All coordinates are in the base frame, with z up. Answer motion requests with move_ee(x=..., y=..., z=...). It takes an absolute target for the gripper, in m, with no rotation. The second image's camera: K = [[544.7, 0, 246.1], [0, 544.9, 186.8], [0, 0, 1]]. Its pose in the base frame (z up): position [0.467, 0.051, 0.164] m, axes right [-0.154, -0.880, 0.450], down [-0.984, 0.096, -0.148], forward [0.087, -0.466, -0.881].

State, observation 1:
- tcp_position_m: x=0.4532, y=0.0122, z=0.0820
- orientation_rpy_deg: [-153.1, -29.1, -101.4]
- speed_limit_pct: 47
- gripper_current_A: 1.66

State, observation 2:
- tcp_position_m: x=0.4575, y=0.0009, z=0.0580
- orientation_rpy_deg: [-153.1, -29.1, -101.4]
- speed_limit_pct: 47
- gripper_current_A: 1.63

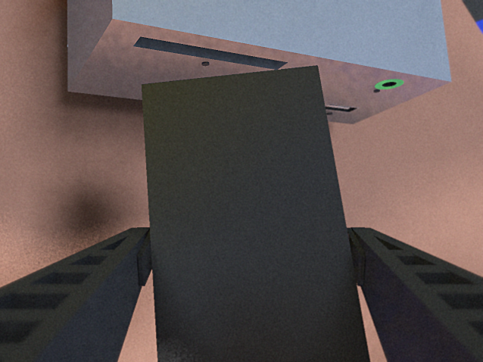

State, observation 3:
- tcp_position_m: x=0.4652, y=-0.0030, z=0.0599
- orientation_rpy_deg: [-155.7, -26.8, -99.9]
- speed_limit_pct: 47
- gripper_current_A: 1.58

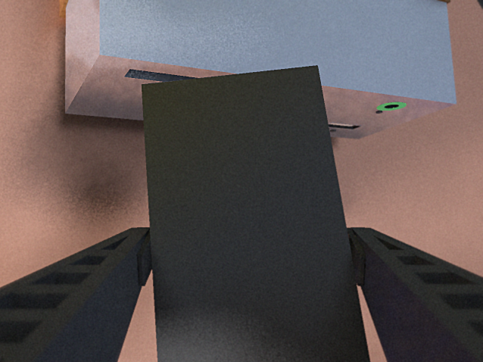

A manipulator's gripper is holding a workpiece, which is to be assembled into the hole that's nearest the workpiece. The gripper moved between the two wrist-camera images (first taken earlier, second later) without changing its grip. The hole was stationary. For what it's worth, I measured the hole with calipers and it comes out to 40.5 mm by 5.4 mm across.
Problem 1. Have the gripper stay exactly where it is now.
move_ee(x=0.4652, y=-0.0030, z=0.0599)
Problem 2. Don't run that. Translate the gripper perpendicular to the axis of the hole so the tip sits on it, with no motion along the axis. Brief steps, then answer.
Now at x=0.4652, y=-0.0030, z=0.0599
Move by x=-0.0001, y=-0.0007, z=-0.0143
x: 0.4652 - 0.0001 = 0.4651
y: -0.0030 - 0.0007 = -0.0037
z: 0.0599 - 0.0143 = 0.0456
Final answer: move_ee(x=0.4651, y=-0.0037, z=0.0456)
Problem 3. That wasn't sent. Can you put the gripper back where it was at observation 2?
move_ee(x=0.4575, y=0.0009, z=0.0580)
